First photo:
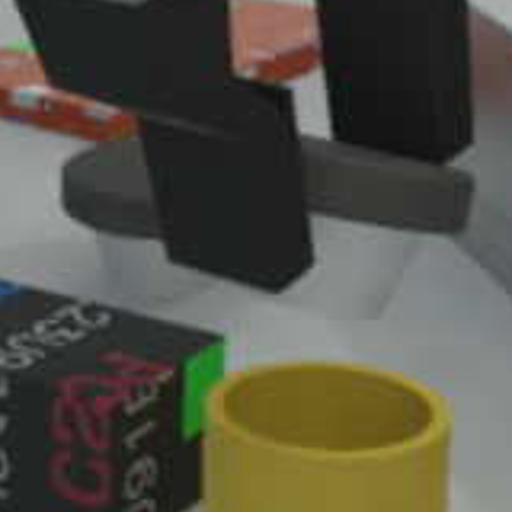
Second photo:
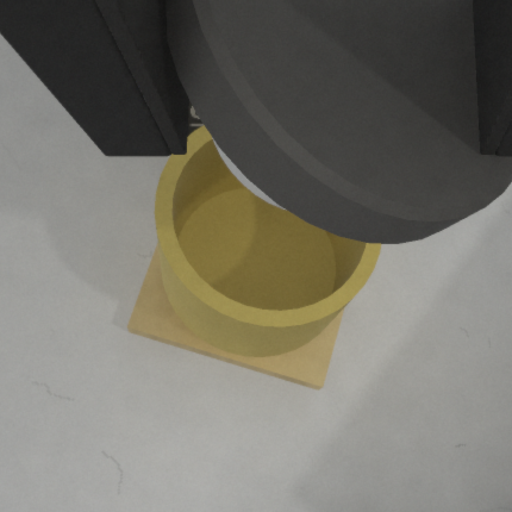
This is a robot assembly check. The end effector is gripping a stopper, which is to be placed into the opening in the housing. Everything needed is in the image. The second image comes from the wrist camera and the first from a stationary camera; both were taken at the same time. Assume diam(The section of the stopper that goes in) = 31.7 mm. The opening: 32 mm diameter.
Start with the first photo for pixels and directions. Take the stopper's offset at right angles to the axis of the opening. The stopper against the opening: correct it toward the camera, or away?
toward the camera

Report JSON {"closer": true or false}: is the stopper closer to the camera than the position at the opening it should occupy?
{"closer": false}

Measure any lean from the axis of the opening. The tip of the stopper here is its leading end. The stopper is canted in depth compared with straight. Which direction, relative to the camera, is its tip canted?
Toward the camera

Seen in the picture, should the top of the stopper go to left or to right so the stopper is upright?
left

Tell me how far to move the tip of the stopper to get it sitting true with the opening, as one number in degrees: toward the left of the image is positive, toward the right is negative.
-9.4°

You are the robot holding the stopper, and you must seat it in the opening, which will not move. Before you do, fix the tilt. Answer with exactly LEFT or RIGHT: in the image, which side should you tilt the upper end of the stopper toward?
LEFT

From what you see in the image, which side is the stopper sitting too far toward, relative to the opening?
The left
